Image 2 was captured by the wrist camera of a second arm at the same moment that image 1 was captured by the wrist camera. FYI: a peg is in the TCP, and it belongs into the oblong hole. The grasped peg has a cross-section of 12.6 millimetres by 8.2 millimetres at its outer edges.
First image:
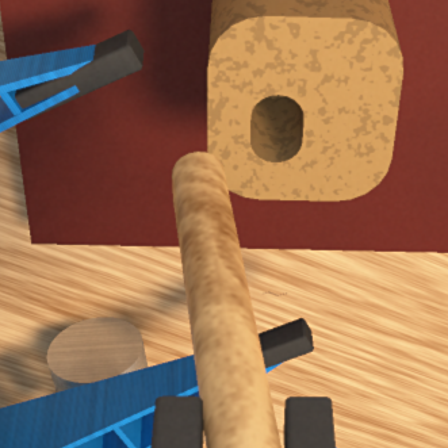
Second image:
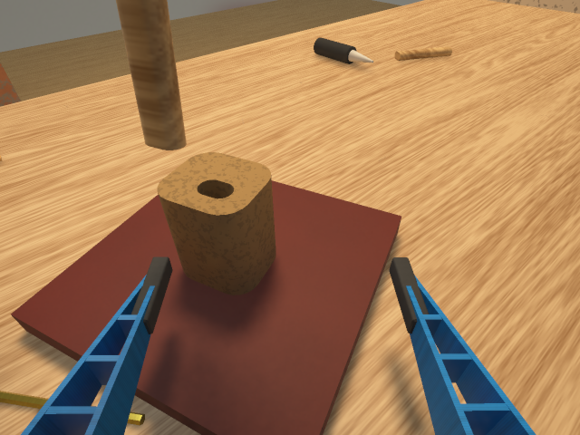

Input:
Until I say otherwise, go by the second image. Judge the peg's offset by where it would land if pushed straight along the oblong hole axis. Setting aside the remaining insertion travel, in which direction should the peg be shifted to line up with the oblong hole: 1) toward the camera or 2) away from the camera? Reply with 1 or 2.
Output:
2
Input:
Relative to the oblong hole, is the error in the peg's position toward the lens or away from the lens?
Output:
Toward the lens
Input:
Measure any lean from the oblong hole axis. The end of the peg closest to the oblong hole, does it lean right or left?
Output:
It leans left.
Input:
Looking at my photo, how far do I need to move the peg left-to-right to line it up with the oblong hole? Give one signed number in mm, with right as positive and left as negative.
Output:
+12 mm
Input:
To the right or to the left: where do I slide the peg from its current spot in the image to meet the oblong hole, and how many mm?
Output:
To the right, 12 mm
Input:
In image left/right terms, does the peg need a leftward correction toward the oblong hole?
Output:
No
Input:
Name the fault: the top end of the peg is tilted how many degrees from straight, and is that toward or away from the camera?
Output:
5 degrees away from the camera
